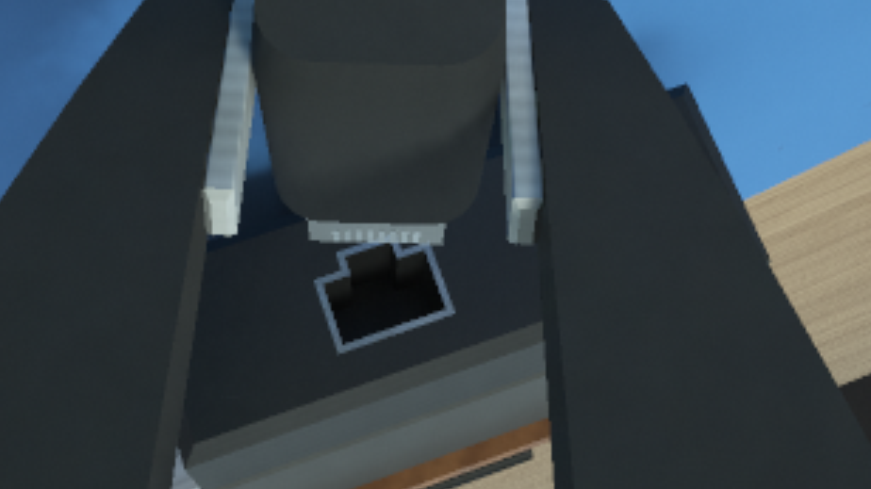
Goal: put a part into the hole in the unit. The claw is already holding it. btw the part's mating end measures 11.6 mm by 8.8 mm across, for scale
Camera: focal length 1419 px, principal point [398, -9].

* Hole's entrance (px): [384, 296]
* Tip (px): [377, 207]
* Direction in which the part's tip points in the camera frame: [-0.02, 0.44, 0.90]

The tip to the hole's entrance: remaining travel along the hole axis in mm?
Can't tell exactly from nearly end-on: about 32 to 49 mm. A look from the side would settle it.
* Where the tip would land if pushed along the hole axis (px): [376, 303]

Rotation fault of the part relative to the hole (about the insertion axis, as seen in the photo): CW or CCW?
CW

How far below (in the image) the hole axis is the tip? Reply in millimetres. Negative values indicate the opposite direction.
1

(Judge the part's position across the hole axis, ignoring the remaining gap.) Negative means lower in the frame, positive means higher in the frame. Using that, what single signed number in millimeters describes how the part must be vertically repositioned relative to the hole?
+1 mm
